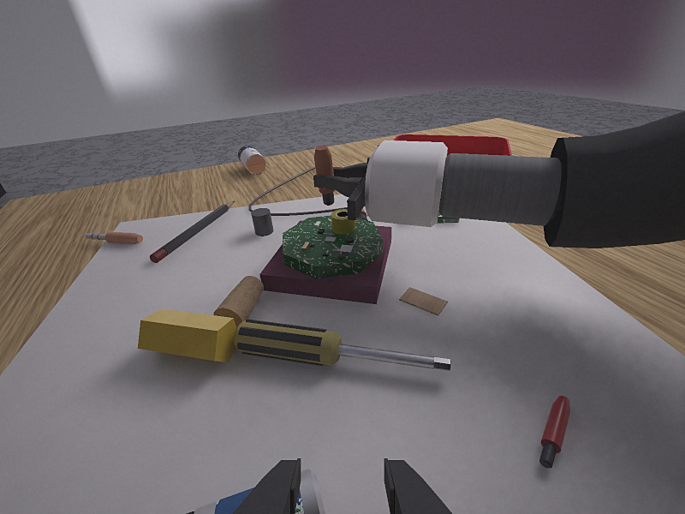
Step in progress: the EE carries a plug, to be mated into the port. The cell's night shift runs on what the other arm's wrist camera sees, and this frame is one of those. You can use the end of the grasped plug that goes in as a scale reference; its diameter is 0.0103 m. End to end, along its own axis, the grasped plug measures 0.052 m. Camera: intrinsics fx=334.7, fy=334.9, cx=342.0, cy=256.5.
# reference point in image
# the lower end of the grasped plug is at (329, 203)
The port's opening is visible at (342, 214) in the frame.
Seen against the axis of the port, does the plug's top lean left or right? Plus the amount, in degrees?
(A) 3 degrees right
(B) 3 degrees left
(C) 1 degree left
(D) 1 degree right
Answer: B
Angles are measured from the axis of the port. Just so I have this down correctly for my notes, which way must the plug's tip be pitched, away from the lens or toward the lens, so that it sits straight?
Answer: Toward
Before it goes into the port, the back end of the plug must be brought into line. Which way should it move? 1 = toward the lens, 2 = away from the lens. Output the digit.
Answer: 2
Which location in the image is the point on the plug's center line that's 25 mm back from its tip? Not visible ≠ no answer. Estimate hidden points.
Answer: (325, 178)
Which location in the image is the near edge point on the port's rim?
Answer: (343, 216)
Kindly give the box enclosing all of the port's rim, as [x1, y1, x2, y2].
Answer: [337, 211, 348, 216]
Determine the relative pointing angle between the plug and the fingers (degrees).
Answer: 90 degrees
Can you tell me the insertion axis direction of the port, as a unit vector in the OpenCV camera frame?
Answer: [0.05, 0.83, 0.55]
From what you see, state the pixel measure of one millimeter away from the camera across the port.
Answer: 0.5
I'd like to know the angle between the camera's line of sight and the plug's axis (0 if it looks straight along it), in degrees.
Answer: 59 degrees
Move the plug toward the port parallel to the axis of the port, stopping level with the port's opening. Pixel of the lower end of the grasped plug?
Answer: (329, 212)
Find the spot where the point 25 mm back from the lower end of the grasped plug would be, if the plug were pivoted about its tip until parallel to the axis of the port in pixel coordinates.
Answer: (327, 176)
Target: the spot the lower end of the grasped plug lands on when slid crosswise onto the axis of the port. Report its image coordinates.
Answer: (342, 204)
